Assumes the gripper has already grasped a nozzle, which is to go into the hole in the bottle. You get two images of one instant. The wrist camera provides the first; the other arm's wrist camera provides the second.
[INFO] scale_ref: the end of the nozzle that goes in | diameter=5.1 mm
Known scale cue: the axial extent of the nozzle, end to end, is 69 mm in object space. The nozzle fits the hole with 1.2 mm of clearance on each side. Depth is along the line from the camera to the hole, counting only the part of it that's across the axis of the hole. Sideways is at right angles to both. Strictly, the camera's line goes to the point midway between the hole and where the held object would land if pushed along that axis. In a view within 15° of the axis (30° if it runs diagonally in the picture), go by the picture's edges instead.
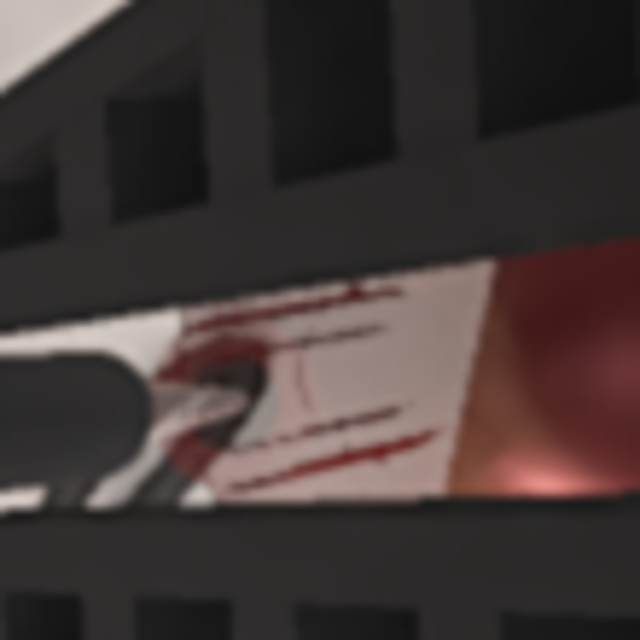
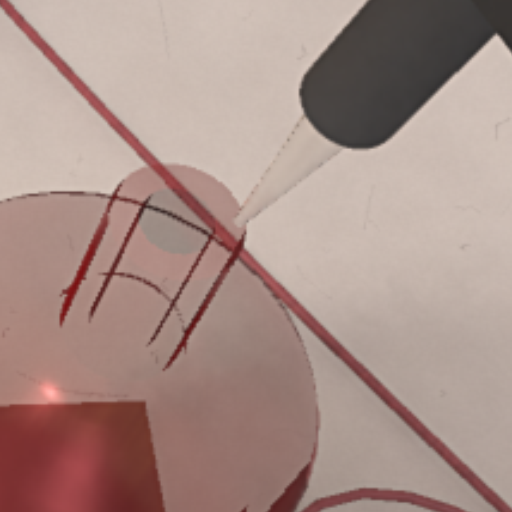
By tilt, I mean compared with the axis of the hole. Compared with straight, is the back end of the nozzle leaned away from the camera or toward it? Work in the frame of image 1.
Toward the camera
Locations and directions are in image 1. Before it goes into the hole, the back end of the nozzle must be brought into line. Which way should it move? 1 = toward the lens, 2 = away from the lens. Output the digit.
2
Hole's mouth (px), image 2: (177, 221)
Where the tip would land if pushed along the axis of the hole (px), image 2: (210, 269)
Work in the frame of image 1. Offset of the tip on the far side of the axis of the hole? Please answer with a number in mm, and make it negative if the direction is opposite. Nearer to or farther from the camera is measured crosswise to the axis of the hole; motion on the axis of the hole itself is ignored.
-6.1
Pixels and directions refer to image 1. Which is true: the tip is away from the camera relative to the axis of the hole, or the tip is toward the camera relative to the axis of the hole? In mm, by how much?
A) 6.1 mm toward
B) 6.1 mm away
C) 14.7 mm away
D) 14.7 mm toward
A
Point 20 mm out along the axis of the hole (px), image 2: (242, 96)
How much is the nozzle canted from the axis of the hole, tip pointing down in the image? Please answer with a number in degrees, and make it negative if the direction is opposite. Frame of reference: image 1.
3
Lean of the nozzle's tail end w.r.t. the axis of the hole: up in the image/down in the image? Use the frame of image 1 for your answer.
Up
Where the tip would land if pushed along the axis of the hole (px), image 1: (308, 387)
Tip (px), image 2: (238, 222)
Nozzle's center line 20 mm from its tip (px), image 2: (344, 109)
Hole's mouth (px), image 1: (230, 403)
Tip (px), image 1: (241, 401)
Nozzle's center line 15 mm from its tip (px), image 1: (135, 411)
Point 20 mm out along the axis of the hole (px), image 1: (66, 437)
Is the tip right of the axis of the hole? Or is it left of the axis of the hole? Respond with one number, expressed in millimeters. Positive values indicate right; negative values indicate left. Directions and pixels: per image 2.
5.0
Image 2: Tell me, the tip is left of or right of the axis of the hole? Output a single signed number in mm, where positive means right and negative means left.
5.0
